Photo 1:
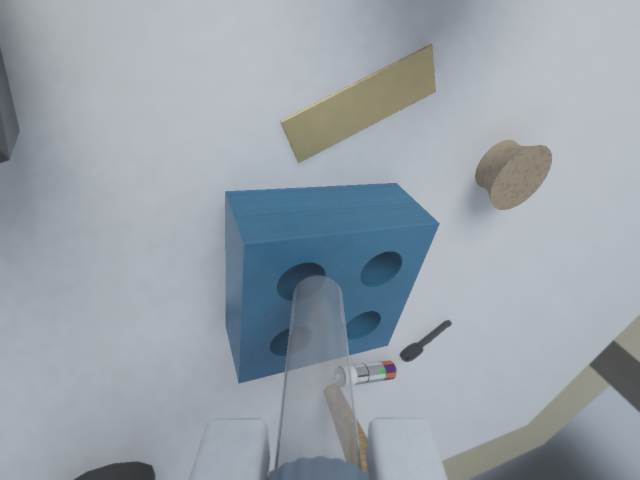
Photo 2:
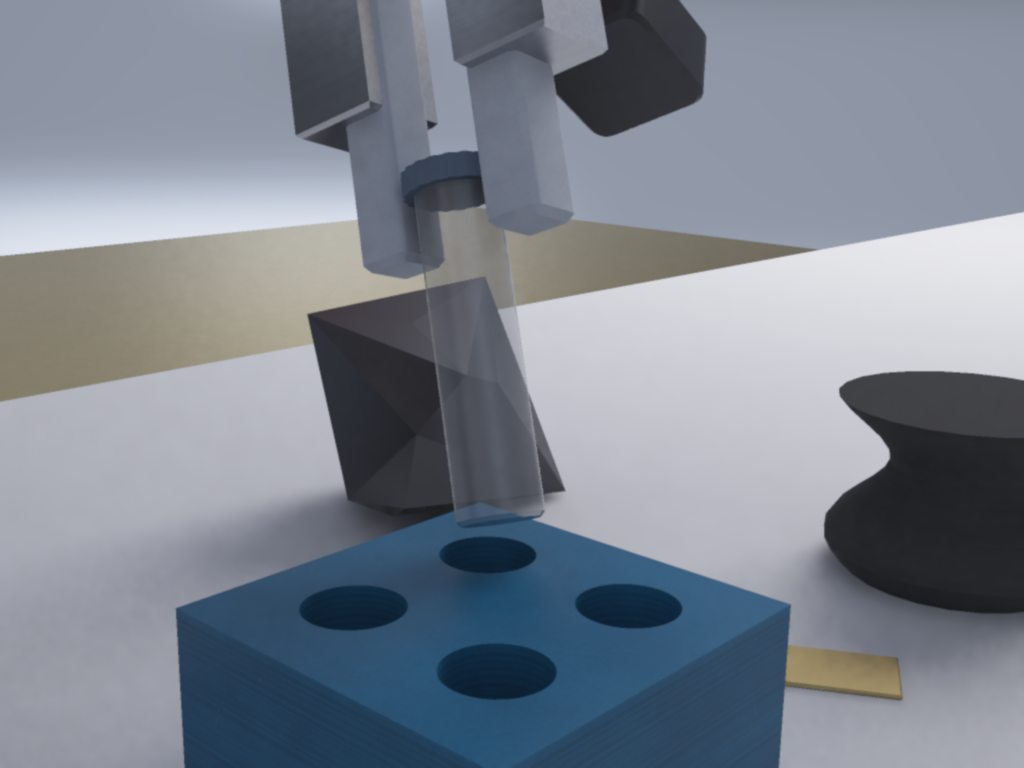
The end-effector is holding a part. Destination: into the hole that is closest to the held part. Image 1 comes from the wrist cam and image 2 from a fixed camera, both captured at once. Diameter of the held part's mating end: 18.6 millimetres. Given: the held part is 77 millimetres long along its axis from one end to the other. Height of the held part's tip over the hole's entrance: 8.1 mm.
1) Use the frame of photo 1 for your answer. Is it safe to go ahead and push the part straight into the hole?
Not yet. Tilt the part's back end 15 degrees to the right and 21 degrees further from the camera, pivoting on its tip. Move the part 3.3 mm to the left and 1.5 mm nearer to the camera. Then push it straight in.
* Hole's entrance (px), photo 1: [301, 282]
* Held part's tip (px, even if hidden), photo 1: [317, 295]
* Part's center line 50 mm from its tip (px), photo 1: [318, 404]
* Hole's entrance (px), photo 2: [487, 554]
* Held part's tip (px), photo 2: [501, 521]
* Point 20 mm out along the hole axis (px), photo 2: [488, 463]
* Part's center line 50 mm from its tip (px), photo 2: [469, 289]
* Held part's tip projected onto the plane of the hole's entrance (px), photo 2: [501, 558]
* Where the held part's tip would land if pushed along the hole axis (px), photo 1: [310, 280]
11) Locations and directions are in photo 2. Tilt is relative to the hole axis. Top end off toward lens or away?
away
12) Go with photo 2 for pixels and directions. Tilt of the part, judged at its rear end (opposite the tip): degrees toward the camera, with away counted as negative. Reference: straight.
-24°
